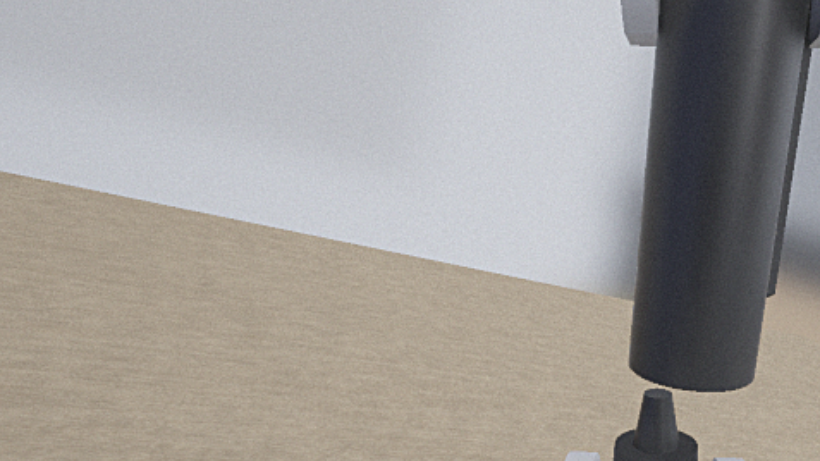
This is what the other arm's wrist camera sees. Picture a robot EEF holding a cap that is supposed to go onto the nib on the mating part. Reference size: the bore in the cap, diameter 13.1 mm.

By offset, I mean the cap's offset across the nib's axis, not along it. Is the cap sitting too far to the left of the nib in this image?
No
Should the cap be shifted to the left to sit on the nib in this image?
Yes
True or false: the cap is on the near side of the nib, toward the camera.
True
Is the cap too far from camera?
No
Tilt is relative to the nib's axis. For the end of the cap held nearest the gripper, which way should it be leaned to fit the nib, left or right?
left
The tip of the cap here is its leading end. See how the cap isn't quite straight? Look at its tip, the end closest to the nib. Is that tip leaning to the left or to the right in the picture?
Left
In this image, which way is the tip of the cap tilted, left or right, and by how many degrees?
Left, 4 degrees
